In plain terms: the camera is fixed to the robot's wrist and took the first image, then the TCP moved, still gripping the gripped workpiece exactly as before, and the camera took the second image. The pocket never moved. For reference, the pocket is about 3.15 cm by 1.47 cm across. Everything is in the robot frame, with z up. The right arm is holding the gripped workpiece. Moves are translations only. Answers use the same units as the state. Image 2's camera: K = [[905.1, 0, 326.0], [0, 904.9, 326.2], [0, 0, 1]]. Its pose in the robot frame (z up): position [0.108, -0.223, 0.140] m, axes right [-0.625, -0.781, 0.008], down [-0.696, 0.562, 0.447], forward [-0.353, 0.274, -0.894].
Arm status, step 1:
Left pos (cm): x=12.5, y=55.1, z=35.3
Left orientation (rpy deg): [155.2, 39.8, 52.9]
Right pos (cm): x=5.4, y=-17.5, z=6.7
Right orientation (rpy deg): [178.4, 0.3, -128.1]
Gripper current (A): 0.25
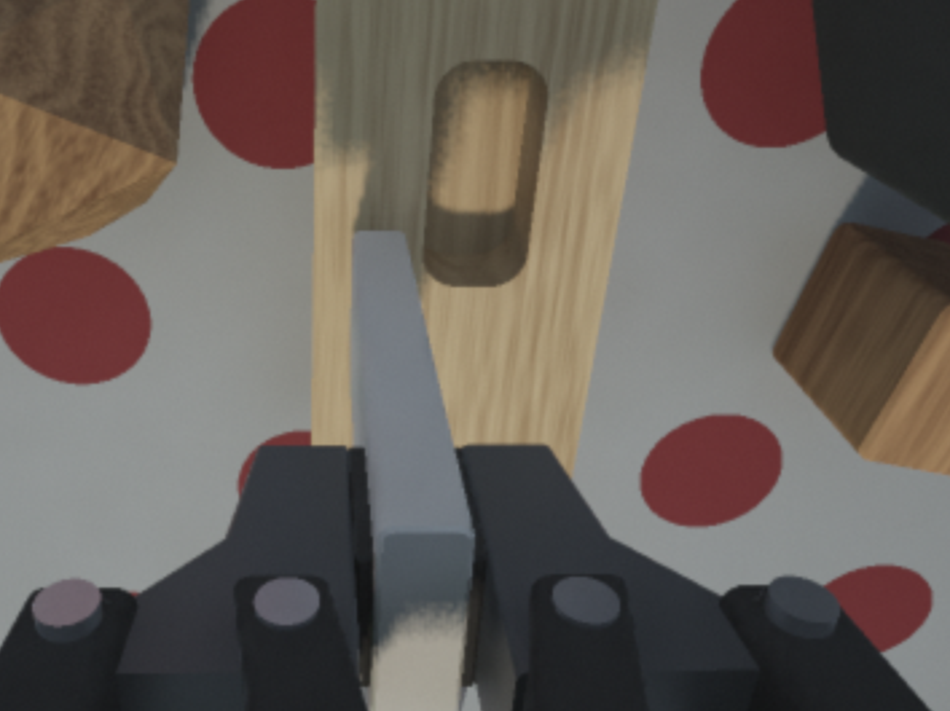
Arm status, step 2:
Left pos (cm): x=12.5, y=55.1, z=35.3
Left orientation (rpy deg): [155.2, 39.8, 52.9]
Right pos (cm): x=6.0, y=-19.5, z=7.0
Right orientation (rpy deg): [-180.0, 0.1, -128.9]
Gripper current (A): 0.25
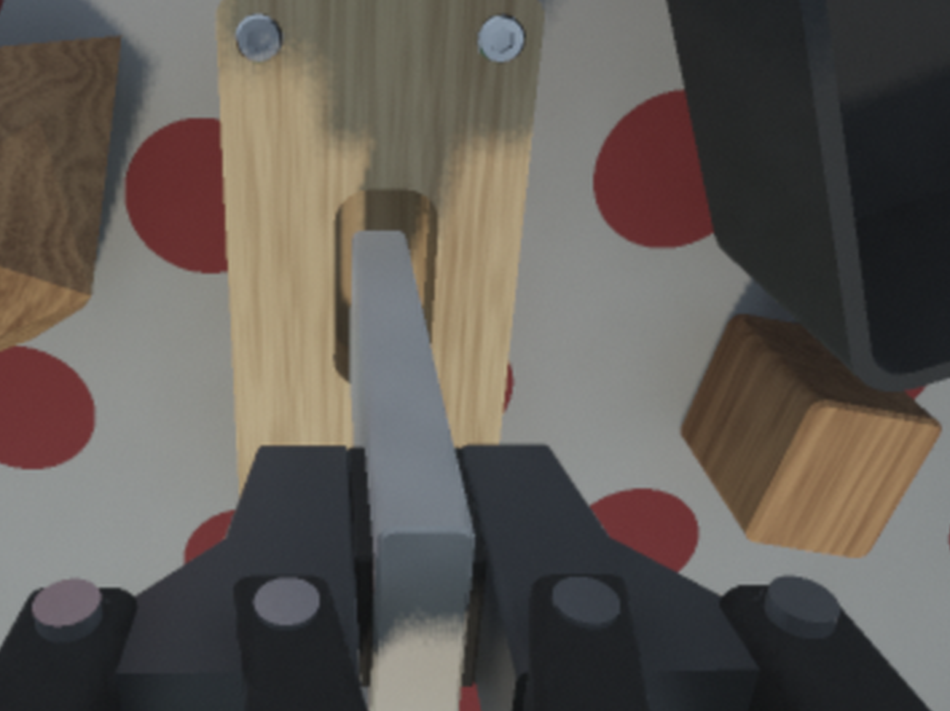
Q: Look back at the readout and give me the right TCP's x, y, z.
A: x=6.0, y=-19.5, z=7.0
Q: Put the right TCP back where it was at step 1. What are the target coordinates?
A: x=5.4, y=-17.5, z=6.7
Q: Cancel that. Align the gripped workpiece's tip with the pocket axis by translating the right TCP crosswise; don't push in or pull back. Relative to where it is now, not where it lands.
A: x=0.0, y=-0.1, z=0.0
